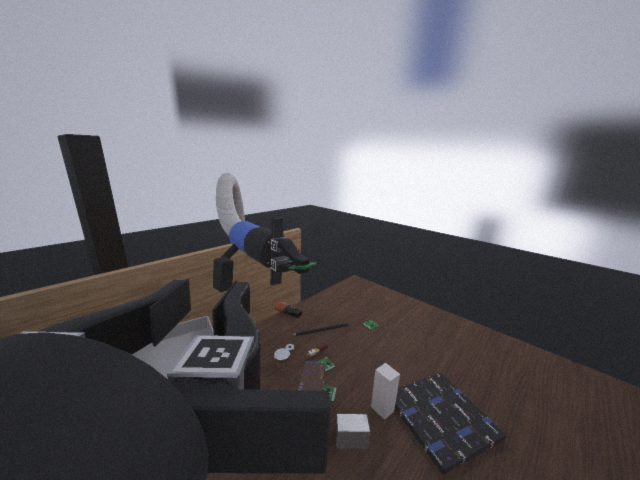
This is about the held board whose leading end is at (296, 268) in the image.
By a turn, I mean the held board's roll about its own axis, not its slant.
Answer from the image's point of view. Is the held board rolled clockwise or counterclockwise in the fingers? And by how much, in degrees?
Counterclockwise, 13°
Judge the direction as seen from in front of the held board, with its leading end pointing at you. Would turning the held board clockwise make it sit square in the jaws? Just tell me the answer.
Yes
